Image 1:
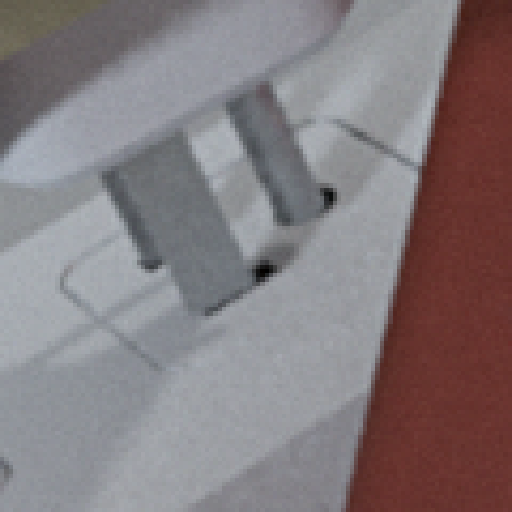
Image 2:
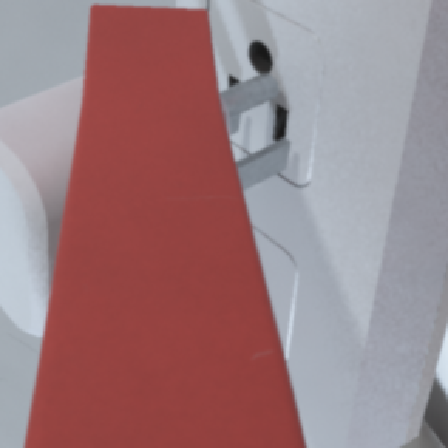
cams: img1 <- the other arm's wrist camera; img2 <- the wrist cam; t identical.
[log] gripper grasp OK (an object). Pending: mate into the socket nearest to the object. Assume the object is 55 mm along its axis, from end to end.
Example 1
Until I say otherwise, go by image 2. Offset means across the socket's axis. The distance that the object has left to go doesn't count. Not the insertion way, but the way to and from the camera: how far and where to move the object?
2.1 mm farther from the camera
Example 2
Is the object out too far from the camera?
No
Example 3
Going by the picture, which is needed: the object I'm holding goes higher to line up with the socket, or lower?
higher
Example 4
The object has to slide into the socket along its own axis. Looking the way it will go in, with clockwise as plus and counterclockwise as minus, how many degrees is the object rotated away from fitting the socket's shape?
+5.3°
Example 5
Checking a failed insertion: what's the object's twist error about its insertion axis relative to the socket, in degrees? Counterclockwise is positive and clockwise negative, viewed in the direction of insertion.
-5.3°
